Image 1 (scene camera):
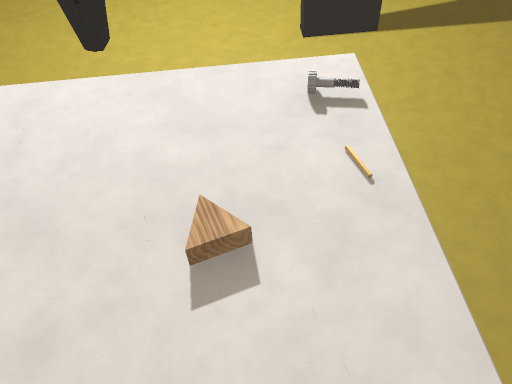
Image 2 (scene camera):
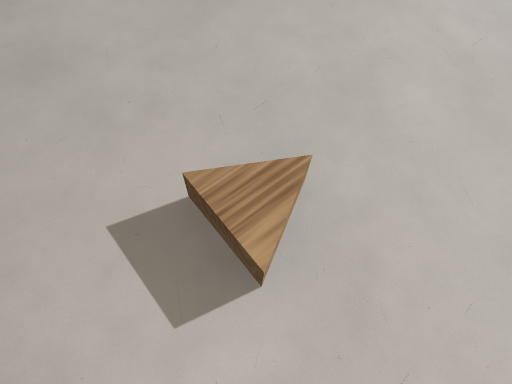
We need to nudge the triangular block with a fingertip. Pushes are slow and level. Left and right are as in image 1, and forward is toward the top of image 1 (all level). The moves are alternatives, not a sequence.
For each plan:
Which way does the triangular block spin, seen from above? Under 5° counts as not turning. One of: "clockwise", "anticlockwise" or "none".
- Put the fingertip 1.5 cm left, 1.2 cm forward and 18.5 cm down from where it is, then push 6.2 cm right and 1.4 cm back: none
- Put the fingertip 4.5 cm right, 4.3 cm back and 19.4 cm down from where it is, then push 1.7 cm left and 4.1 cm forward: clockwise
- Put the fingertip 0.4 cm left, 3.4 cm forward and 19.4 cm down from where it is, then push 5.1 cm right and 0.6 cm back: clockwise
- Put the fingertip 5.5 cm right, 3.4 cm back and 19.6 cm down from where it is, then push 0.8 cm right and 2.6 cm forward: anticlockwise
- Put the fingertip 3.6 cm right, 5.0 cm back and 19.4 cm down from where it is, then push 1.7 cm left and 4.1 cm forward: clockwise
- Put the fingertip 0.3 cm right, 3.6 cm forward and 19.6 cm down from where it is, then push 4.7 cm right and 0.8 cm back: clockwise
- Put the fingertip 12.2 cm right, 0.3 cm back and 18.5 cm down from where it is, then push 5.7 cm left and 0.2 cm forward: clockwise
